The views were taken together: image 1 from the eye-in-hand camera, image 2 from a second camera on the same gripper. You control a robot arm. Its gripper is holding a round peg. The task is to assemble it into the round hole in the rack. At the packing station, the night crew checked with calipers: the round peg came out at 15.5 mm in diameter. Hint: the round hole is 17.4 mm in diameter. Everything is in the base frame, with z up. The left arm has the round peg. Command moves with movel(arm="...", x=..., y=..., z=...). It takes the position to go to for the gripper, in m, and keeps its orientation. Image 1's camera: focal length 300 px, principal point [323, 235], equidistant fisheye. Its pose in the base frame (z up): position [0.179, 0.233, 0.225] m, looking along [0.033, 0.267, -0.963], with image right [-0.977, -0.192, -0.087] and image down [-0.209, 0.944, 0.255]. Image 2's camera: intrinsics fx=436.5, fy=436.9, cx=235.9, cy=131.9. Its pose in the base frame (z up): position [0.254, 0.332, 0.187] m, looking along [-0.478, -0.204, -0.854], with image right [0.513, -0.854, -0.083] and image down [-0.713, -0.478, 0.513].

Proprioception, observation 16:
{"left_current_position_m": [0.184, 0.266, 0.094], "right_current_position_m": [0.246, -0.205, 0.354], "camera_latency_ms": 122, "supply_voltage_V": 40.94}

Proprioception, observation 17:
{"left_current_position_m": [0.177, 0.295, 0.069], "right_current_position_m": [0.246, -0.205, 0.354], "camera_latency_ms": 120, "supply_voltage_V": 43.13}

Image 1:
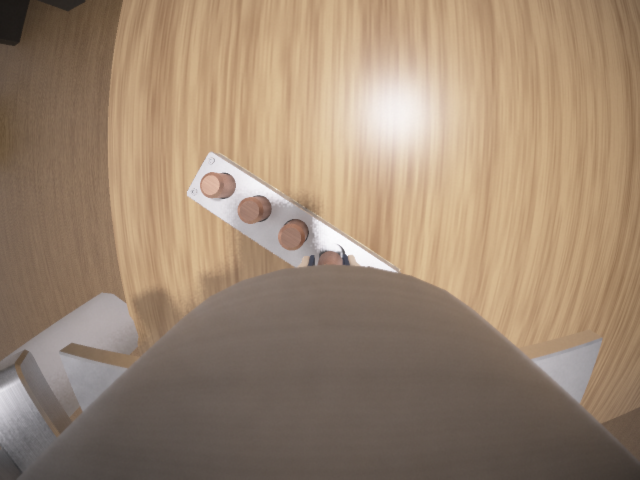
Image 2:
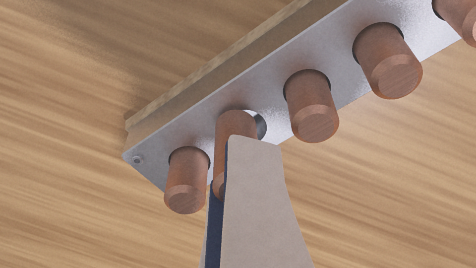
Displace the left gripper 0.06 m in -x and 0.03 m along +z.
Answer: movel(arm="left", x=0.117, y=0.295, z=0.099)

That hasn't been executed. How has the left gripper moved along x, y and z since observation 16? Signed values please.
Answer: [-0.007, 0.029, -0.025]

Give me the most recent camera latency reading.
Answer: 120 ms
